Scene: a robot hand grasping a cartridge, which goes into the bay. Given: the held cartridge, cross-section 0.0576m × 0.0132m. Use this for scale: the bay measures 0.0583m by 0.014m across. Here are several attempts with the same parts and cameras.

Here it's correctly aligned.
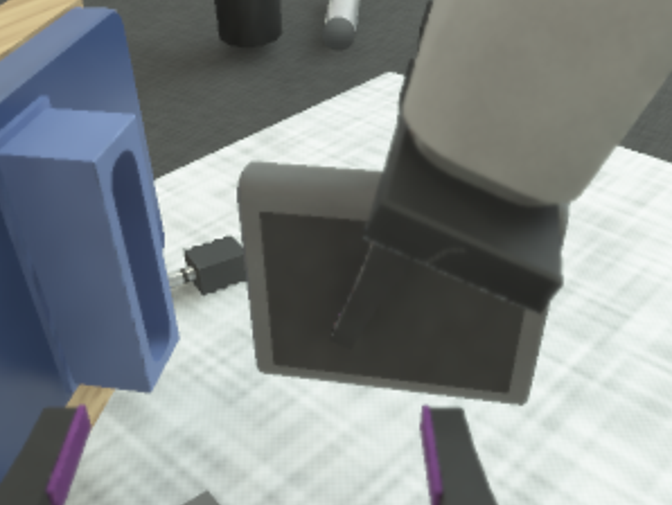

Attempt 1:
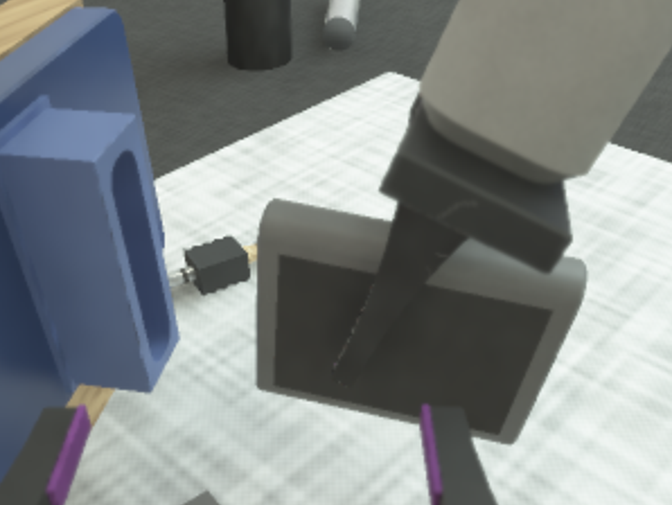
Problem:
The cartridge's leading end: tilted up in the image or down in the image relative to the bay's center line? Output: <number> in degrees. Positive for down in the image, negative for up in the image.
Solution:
-6
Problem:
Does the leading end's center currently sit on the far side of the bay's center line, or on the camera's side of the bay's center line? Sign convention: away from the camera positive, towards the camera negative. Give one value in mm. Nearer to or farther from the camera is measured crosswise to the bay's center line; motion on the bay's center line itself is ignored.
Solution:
0.0
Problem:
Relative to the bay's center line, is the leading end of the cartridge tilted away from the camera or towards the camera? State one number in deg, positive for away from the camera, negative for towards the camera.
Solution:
-4
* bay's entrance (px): (144, 264)
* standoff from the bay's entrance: 30.5 mm

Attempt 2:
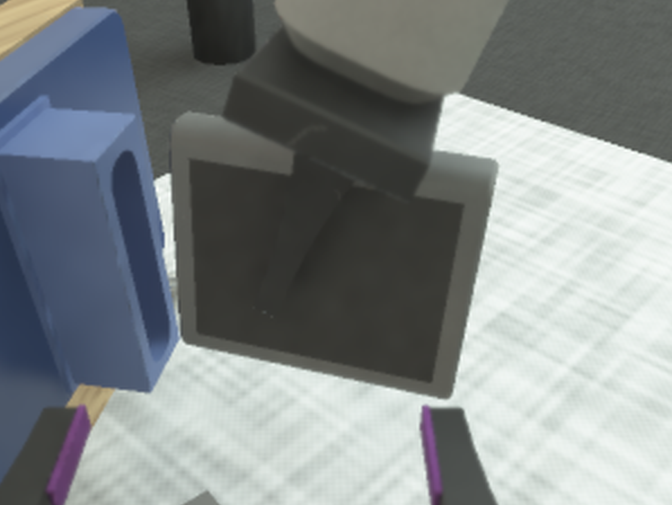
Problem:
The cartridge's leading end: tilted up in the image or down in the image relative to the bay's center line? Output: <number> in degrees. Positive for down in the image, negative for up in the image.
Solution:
-5
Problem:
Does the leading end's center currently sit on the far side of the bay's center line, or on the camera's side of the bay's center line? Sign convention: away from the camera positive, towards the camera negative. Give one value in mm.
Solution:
-5.3
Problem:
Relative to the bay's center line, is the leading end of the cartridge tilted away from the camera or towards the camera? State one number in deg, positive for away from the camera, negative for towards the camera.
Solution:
2
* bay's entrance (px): (144, 264)
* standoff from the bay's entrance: 11.7 mm

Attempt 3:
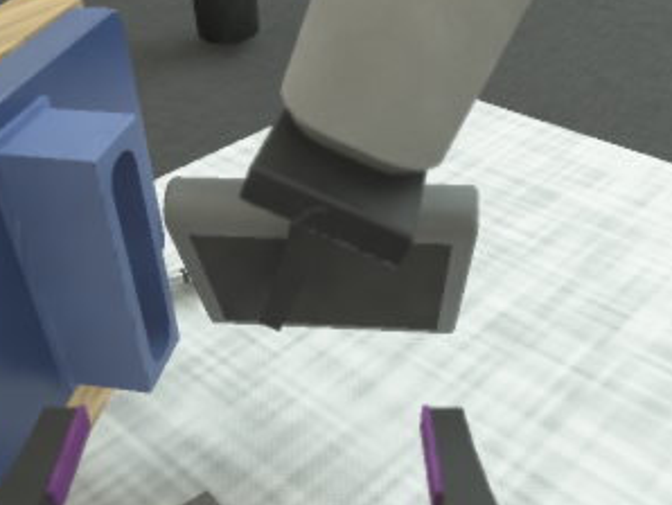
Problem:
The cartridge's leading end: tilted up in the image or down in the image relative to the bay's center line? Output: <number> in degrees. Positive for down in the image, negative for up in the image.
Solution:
3
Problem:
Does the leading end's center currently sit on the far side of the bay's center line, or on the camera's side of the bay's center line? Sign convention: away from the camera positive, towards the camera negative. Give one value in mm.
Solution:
7.5
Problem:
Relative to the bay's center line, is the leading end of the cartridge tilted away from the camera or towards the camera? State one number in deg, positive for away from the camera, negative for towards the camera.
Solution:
-5
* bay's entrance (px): (144, 264)
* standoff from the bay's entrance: 9.6 mm

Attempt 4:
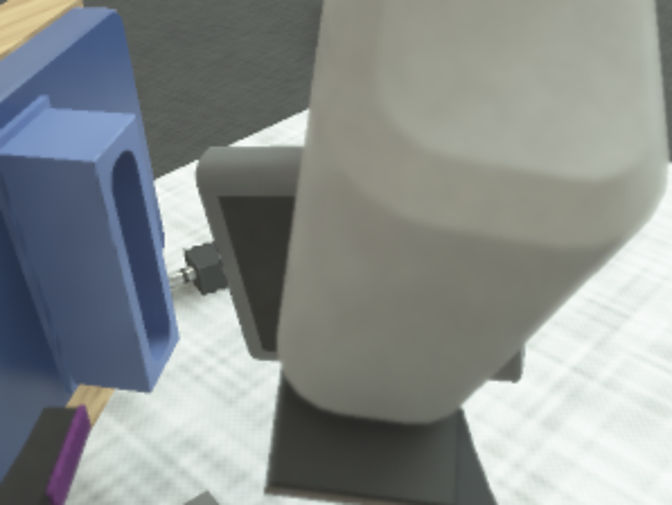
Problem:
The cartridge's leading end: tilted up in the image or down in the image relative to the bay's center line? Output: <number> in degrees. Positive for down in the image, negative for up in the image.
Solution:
3
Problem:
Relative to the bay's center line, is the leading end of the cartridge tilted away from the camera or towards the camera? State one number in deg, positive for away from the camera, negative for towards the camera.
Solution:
9
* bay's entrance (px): (144, 264)
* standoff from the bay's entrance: 22.3 mm

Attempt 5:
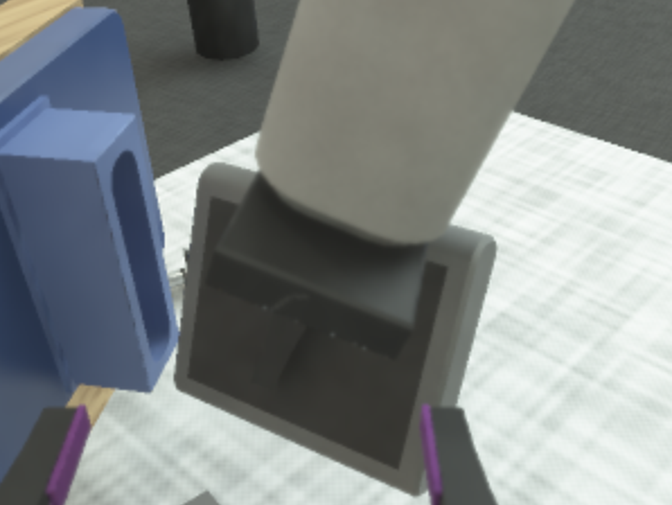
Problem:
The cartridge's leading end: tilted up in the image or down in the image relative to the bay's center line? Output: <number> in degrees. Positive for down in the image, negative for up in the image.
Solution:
-11
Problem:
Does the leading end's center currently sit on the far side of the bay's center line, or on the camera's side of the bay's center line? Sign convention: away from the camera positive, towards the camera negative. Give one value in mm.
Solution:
0.9
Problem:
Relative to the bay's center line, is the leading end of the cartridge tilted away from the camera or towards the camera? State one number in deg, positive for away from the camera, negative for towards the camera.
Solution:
18
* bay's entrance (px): (144, 264)
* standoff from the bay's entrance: 14.3 mm

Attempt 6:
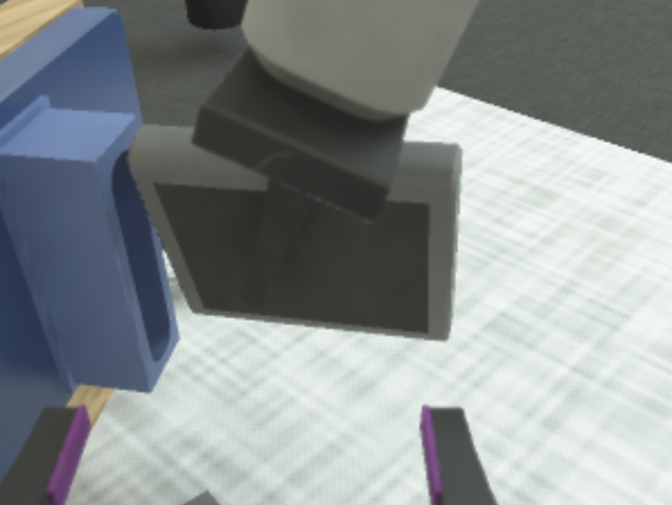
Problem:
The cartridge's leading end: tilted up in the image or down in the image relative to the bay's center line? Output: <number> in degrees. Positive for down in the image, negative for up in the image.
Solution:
0
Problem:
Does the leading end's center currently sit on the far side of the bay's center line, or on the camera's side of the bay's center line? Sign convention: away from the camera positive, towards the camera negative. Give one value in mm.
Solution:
-1.7
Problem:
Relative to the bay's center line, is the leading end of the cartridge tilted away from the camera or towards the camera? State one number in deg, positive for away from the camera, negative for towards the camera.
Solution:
2
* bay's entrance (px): (144, 264)
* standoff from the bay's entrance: 6.7 mm

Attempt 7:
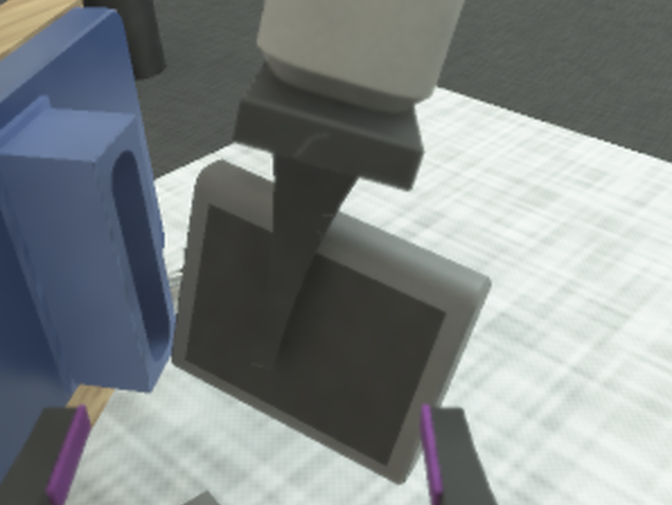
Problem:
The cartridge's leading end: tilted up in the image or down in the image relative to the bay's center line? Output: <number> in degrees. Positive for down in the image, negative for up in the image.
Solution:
-18
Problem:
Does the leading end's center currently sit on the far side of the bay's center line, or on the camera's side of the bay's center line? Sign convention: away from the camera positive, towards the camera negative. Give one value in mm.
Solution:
3.2
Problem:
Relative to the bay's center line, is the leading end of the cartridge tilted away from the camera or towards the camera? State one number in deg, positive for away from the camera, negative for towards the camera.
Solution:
8
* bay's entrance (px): (144, 264)
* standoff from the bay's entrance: 11.8 mm
